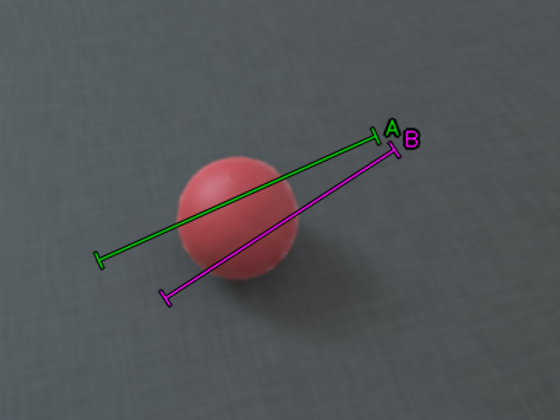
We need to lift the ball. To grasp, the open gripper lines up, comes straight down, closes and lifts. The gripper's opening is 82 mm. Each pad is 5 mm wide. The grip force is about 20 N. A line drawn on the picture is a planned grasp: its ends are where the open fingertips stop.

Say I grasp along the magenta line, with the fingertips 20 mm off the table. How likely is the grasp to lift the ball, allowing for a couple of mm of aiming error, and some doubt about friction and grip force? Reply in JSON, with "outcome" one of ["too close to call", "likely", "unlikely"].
{"outcome": "unlikely"}
